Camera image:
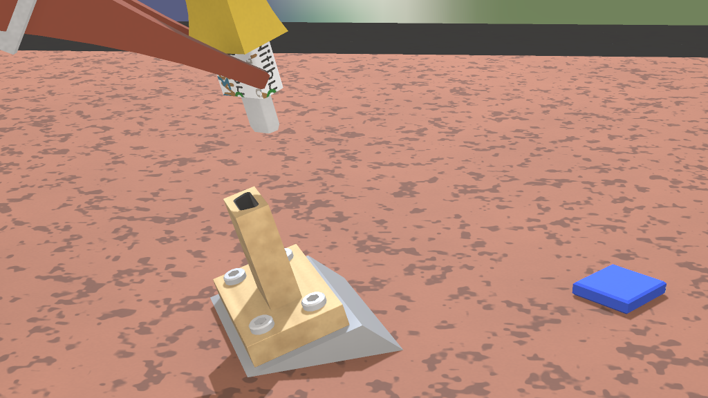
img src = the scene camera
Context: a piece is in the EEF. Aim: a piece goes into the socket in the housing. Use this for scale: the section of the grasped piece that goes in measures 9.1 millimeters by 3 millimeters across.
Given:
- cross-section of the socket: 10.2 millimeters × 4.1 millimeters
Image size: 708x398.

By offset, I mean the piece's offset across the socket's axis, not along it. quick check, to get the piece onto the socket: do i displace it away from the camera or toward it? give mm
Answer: toward the camera, 9.8 mm

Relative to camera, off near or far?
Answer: Far

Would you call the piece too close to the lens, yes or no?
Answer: No

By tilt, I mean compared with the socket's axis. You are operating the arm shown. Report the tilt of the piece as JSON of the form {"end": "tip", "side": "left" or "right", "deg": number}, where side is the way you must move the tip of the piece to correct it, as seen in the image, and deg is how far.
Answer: {"end": "tip", "side": "right", "deg": 2}

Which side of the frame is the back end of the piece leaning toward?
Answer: Right

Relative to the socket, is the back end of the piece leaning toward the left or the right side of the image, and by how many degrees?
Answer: Toward the right side, 2 degrees

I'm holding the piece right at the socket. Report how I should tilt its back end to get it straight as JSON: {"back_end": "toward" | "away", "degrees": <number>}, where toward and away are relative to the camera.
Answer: {"back_end": "away", "degrees": 2}

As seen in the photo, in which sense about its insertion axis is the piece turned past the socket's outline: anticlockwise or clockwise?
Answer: anticlockwise

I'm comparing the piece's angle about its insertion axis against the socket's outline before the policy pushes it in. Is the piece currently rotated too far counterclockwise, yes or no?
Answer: Yes.

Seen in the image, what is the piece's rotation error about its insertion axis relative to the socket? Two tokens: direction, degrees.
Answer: anticlockwise 28

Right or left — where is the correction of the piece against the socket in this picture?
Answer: Left
